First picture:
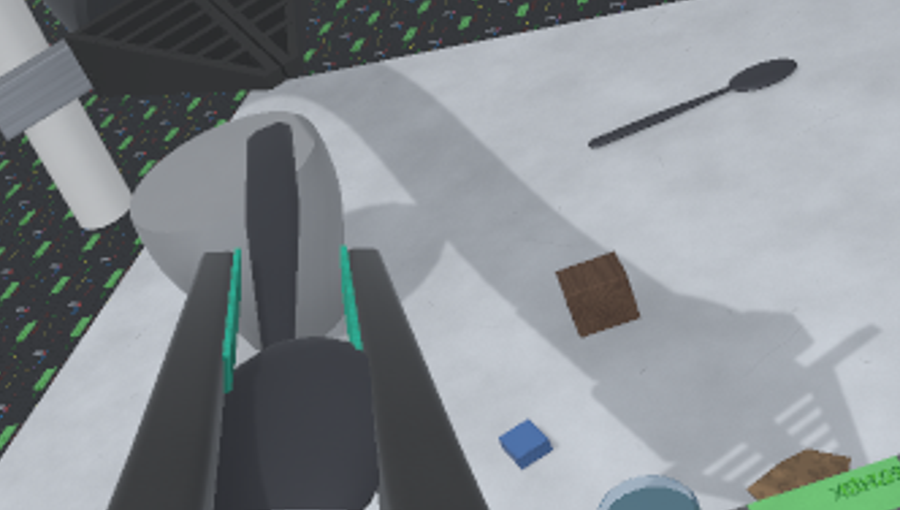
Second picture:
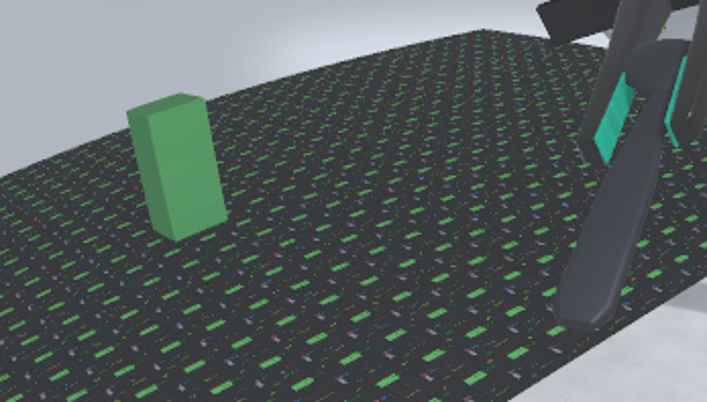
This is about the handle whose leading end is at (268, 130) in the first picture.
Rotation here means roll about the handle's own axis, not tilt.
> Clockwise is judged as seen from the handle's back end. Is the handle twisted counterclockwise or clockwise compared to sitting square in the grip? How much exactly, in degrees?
22° counterclockwise
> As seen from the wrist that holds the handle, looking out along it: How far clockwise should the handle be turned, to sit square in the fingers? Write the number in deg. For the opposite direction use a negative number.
22
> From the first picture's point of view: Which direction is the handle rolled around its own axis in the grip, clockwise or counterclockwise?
Counterclockwise
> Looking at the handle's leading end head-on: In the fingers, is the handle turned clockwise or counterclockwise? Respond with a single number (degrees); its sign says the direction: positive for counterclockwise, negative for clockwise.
-22
